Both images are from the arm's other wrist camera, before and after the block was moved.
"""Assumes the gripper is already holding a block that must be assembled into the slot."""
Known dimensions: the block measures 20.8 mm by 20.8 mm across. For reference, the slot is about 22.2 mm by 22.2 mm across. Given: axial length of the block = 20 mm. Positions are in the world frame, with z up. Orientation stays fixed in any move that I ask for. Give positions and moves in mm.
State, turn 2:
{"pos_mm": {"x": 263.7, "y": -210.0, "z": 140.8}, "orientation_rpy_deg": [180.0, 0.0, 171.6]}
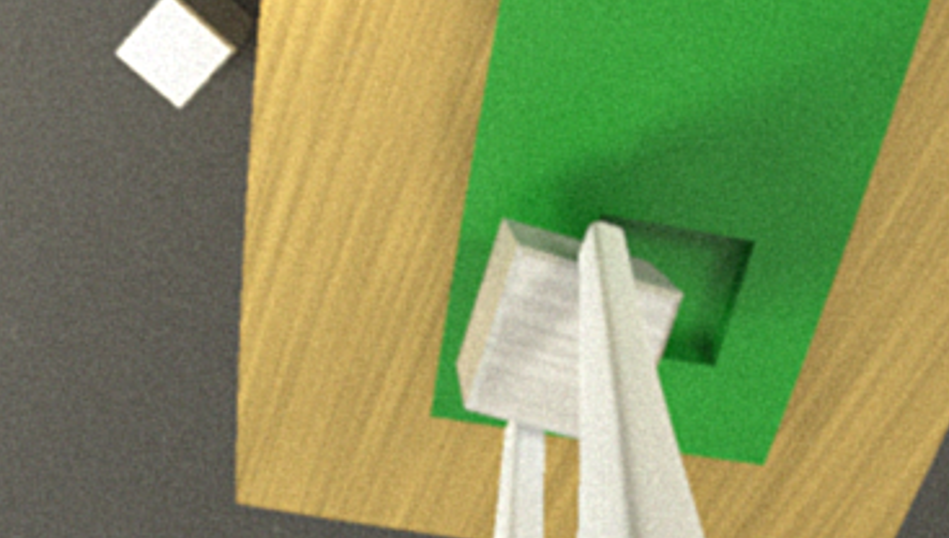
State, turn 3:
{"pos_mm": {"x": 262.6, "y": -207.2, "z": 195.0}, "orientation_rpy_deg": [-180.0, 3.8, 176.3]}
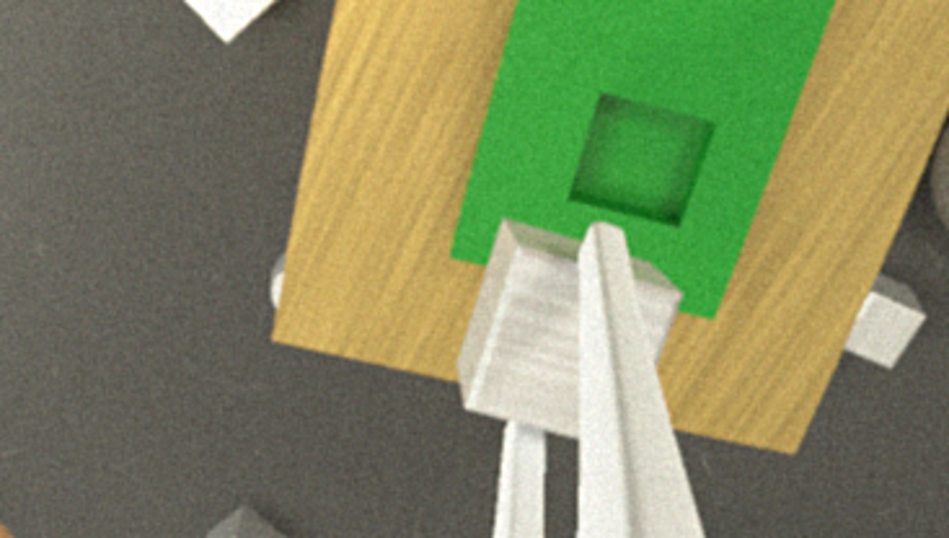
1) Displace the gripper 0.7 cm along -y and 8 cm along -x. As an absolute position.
{"x": 182.6, "y": -214.2, "z": 195.0}
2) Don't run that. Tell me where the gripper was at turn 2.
{"x": 263.7, "y": -210.0, "z": 140.8}
